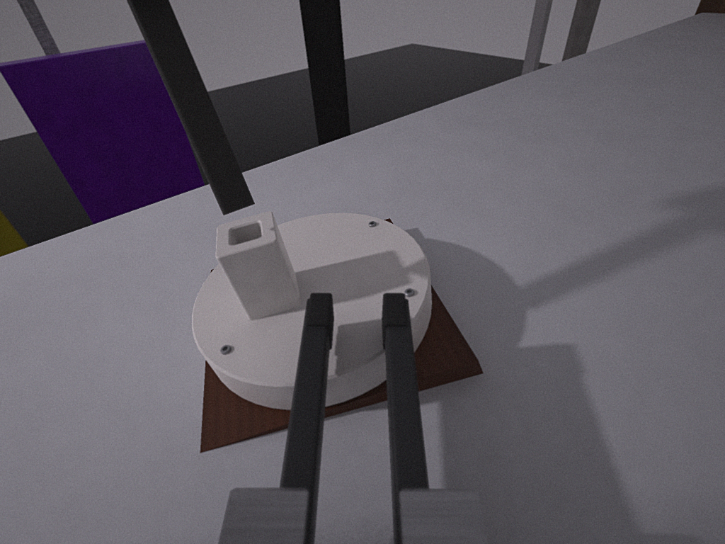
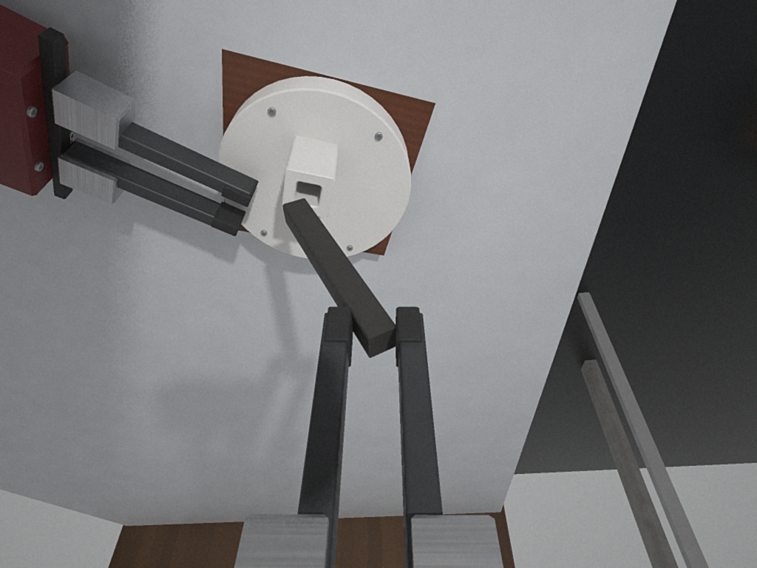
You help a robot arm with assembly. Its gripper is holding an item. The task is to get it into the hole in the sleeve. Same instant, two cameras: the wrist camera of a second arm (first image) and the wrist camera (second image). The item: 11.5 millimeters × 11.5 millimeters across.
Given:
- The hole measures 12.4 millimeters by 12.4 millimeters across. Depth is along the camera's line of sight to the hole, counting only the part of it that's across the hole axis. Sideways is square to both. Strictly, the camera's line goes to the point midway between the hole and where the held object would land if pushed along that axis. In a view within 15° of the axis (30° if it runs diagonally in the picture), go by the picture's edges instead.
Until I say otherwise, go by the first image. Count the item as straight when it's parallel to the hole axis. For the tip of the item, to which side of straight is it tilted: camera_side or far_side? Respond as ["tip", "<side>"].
["tip", "camera_side"]
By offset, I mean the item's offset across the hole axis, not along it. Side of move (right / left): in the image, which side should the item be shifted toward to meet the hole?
Left
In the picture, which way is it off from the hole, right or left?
right
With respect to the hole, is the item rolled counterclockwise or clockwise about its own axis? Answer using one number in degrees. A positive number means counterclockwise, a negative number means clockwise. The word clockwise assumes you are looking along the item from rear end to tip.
14
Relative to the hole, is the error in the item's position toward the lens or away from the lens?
Toward the lens
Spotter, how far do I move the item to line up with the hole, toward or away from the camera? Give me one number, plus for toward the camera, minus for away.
-5 mm
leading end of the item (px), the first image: (238, 209)
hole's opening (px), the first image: (245, 232)
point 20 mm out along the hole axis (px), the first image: (225, 188)
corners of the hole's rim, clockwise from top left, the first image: (230, 228), (259, 220), (261, 236), (230, 245)
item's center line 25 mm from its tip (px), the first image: (209, 142)
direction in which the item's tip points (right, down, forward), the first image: [0.33, 0.91, 0.26]
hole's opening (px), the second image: (307, 194)
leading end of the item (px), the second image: (295, 211)
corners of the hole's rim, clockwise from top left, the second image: (296, 181), (322, 186), (318, 207), (293, 202)
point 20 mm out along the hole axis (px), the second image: (303, 218)
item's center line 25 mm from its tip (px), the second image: (315, 241)
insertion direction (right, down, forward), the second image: [-0.03, -0.70, 0.71]
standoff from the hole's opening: 13 mm
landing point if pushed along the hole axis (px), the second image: (298, 196)
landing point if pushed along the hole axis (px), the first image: (250, 236)
